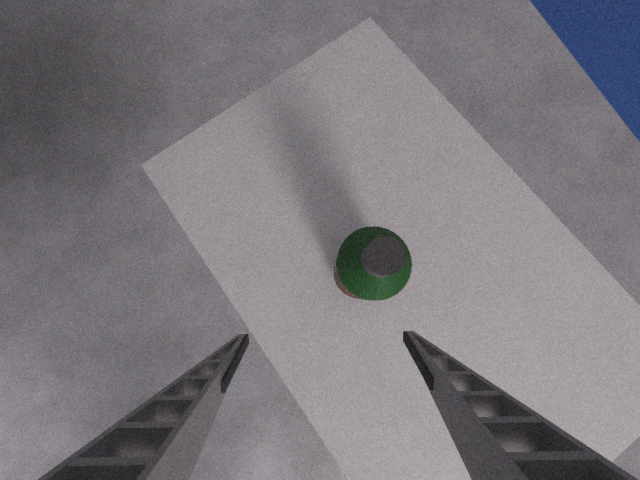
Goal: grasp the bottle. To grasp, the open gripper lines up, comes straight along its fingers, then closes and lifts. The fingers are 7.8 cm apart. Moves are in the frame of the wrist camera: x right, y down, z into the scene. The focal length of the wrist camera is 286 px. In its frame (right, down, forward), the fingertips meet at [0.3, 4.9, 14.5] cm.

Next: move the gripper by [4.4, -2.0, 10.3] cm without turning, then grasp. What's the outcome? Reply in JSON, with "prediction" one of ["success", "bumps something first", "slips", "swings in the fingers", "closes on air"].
{"prediction": "success"}

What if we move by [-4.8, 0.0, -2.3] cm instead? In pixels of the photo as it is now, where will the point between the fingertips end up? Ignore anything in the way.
[213, 355]

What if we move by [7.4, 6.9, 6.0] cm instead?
[427, 404]
